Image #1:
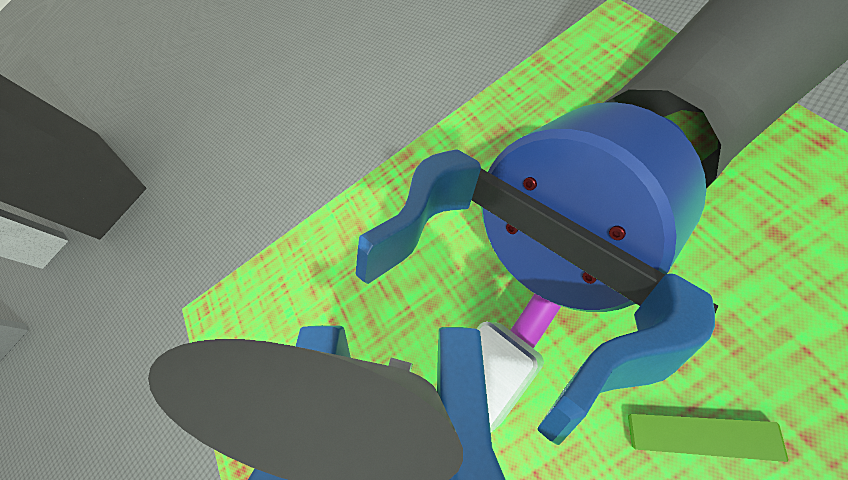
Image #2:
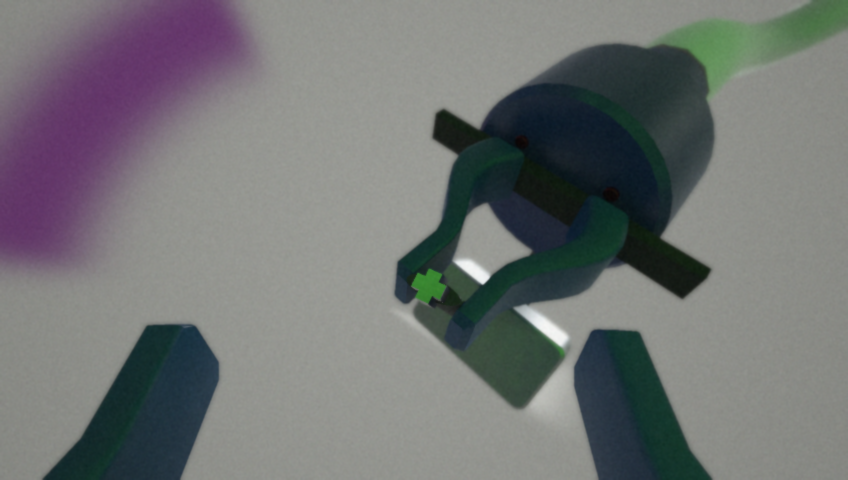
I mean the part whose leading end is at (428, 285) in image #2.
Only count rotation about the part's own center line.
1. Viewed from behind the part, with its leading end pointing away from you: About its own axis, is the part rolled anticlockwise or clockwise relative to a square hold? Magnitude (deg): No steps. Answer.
clockwise, 14°
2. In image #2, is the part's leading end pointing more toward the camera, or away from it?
toward
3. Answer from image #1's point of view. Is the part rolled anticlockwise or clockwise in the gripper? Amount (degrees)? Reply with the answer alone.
clockwise, 14°
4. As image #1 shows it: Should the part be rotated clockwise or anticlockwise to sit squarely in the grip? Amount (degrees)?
anticlockwise, 14°
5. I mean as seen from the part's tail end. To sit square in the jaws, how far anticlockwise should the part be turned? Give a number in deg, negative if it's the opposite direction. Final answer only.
14
